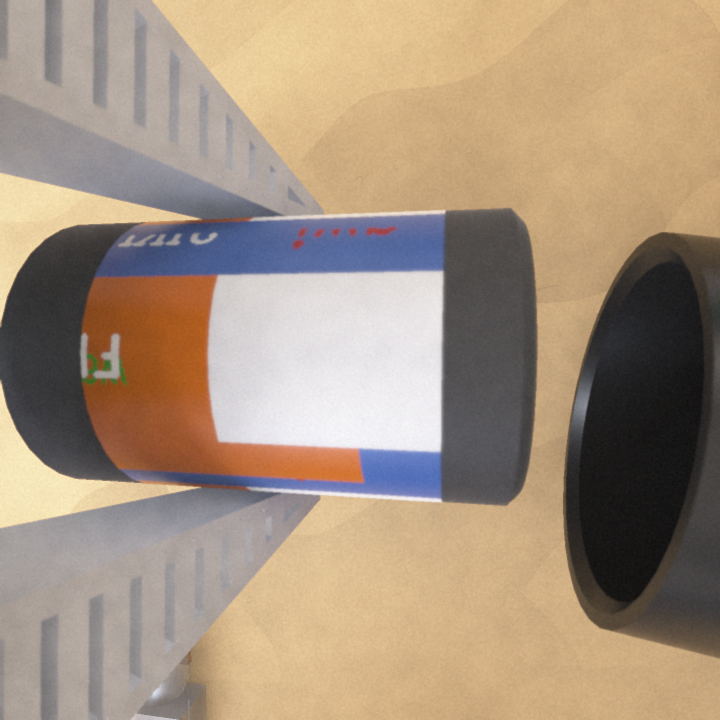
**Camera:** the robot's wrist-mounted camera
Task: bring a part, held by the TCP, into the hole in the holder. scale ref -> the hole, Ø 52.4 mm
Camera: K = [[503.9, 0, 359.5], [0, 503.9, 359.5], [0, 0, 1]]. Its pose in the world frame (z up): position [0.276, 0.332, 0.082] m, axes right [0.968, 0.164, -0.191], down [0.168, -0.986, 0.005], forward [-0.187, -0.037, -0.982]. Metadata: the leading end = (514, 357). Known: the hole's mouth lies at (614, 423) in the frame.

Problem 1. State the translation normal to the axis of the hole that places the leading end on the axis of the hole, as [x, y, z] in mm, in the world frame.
[0.0, -8.1, 6.1]
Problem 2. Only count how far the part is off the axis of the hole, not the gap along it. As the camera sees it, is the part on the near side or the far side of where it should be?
the far side
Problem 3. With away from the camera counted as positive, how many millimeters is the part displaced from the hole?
5.9 mm
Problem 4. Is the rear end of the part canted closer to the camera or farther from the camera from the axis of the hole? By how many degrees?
1° closer
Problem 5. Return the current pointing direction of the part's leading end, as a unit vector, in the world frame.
[0.99, 0.15, -0.01]
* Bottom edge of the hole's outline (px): (585, 583)
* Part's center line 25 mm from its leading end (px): (376, 355)
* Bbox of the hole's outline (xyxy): [568, 260, 695, 598]
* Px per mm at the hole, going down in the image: 6.2
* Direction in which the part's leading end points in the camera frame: [0.98, 0.01, -0.18]
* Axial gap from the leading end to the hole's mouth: 16.3 mm
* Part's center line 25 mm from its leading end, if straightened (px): (378, 335)
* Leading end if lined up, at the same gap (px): (510, 405)
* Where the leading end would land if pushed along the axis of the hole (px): (611, 373)
